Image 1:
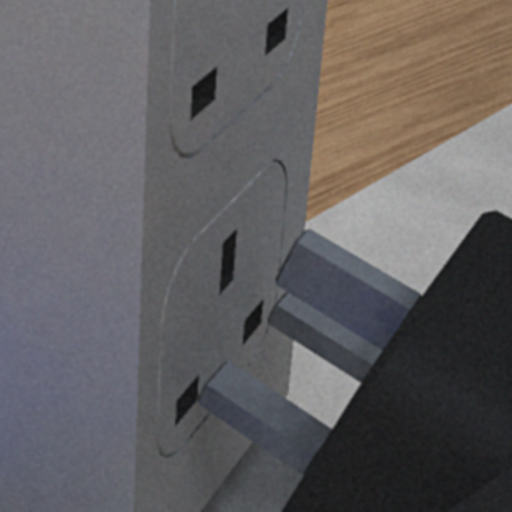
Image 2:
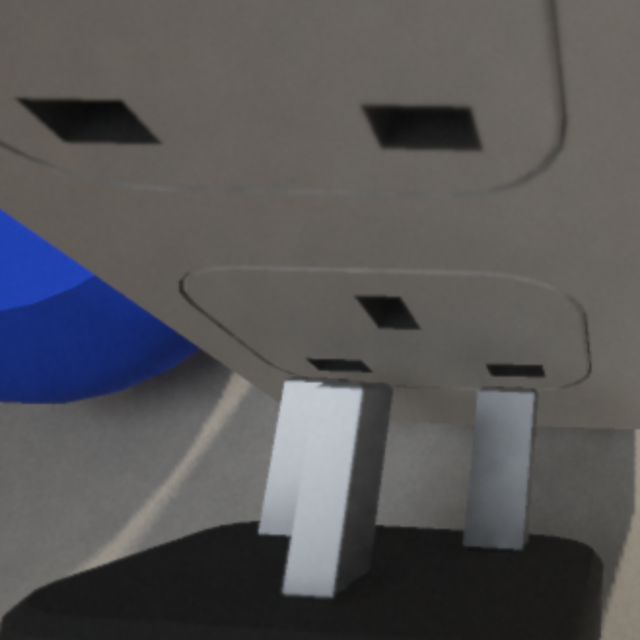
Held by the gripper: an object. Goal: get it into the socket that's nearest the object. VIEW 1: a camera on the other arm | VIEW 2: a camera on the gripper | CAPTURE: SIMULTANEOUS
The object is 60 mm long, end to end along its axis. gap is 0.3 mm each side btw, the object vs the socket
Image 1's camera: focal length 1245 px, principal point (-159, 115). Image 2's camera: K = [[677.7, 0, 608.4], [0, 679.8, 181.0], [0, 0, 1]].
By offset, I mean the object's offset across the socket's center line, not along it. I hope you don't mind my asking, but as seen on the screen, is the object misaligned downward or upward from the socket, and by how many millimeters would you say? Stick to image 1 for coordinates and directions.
Upward, 3.6 mm

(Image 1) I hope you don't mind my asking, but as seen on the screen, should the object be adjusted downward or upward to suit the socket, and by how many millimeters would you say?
Downward, 3.6 mm

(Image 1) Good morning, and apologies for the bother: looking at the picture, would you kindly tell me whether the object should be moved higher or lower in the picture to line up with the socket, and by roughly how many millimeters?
Lower, by 3.6 mm

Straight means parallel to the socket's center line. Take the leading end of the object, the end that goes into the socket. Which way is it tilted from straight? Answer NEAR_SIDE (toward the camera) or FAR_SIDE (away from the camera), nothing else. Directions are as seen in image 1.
NEAR_SIDE

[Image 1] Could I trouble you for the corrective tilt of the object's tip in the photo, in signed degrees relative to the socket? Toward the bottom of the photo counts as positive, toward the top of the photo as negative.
+14.5°

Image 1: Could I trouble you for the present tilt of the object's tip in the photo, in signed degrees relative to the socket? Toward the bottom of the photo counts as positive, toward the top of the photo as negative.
-14.5°

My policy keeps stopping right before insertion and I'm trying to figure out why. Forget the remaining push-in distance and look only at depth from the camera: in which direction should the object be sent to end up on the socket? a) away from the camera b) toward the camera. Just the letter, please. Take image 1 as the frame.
a
